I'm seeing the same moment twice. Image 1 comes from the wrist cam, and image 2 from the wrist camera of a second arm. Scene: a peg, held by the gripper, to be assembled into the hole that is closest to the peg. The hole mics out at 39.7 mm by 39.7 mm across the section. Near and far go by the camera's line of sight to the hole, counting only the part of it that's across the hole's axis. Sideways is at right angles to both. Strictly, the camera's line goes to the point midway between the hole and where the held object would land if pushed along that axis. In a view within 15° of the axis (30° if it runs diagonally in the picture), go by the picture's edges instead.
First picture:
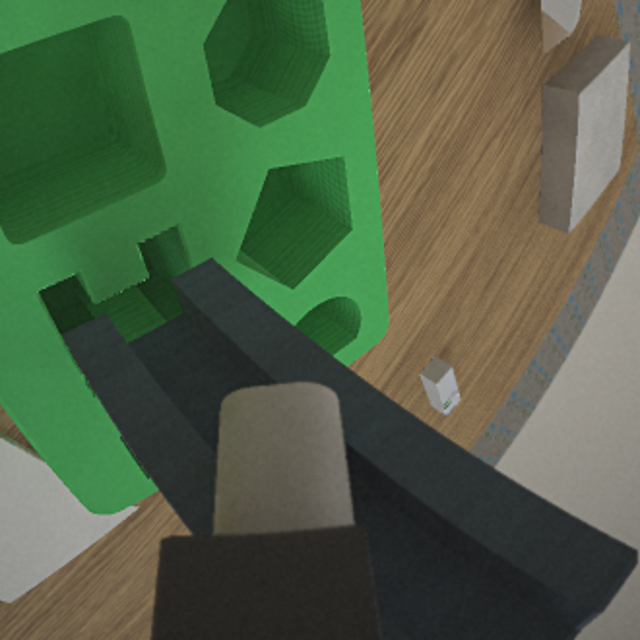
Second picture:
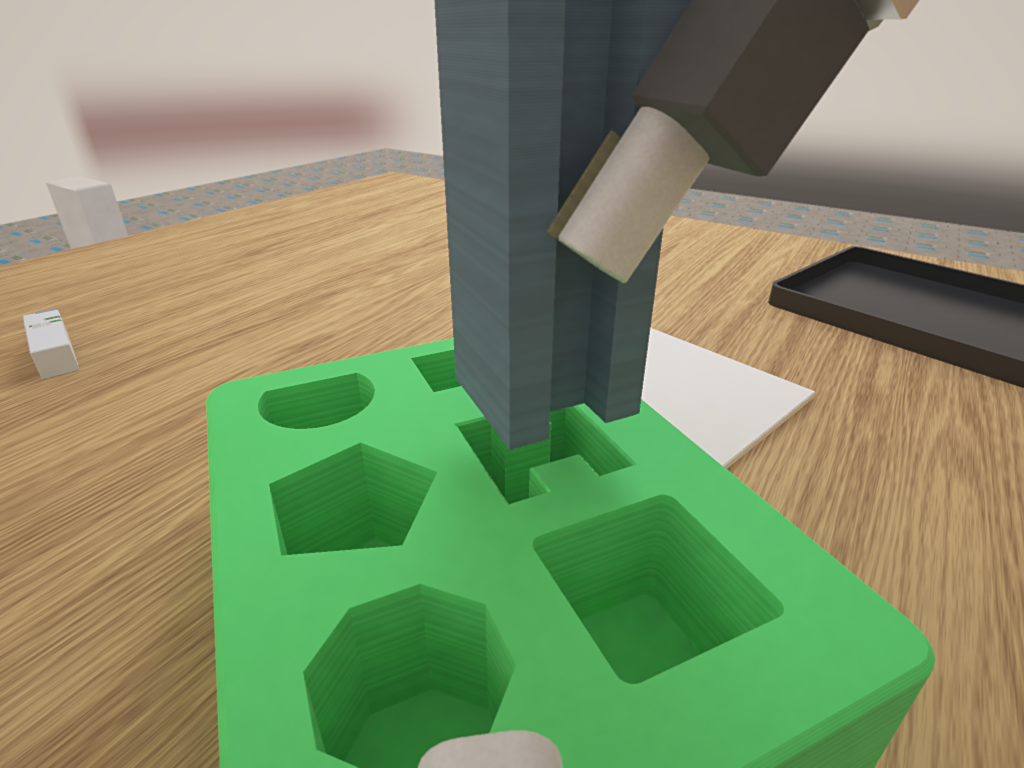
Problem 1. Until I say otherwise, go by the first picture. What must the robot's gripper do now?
It's lined up and straight, so guide it straight in.

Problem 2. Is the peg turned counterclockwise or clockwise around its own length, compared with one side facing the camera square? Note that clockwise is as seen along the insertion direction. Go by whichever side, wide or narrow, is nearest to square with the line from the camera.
Clockwise

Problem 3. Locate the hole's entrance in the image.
(133, 316)

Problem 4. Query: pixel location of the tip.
(160, 350)

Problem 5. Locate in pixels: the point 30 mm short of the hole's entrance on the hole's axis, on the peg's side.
(188, 383)

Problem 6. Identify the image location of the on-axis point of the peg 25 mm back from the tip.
(214, 413)

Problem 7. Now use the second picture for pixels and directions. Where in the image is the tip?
(543, 398)

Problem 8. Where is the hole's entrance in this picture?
(541, 443)

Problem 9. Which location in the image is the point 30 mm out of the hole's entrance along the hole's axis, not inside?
(544, 355)

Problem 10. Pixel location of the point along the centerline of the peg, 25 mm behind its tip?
(545, 319)

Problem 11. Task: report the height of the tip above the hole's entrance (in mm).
16

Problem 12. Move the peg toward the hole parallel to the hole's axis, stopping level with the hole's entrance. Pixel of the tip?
(541, 443)

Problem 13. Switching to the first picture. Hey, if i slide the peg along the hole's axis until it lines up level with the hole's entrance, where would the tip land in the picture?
(133, 315)
